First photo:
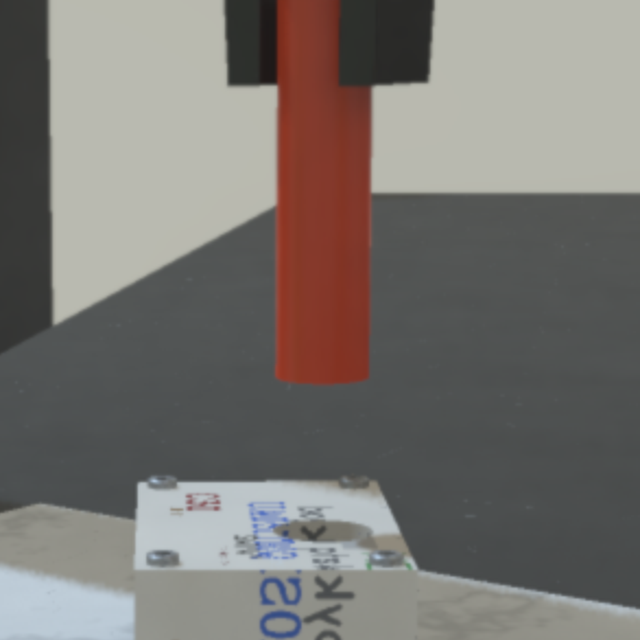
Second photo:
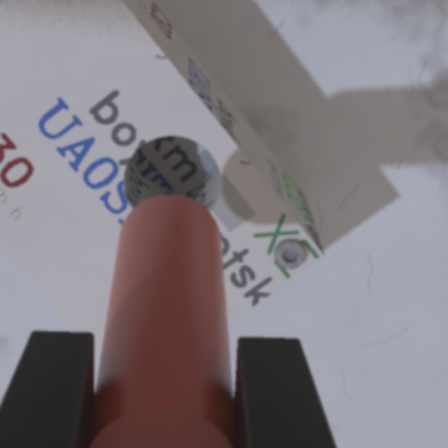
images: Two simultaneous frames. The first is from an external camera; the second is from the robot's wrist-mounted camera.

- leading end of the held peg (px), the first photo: (322, 376)
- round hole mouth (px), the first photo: (323, 530)
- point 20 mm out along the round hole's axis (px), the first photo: (323, 435)
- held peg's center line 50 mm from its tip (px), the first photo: (324, 128)
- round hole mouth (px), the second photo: (172, 183)
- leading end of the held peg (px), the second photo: (170, 243)
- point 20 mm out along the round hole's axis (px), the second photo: (171, 216)
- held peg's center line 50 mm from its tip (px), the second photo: (165, 373)
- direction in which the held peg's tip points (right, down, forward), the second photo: [0.00, -0.40, 0.92]
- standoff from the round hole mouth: 32.2 mm
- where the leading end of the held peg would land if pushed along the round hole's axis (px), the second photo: (172, 186)
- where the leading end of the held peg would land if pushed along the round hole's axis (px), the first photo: (320, 531)
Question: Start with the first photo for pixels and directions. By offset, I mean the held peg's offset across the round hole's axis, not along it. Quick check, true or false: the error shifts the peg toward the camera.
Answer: True
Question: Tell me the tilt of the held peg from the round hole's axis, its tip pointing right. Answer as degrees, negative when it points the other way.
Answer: 0
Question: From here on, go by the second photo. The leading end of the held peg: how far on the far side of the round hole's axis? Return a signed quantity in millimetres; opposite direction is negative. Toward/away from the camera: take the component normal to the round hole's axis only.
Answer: 0.8
